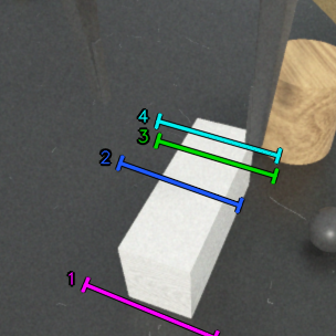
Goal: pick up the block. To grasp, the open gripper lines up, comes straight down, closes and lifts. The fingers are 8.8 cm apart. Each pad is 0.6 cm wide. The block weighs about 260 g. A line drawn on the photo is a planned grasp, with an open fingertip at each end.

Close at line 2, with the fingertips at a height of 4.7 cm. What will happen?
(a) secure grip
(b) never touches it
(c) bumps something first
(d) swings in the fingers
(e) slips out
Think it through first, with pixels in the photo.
Open fingertips: [120, 163] and [239, 205]
Way in: clear.
The fingers overlap it by 0.7 cm from their tips.
Width at the pads: 4.3 cm
Once gripped, the pads press on it head-on.
Weight: about 260 g
Center of mass: [194, 210], 0.2 cm horizontally from the middle of where it's gripped
The pads can hold that.
Answer: a
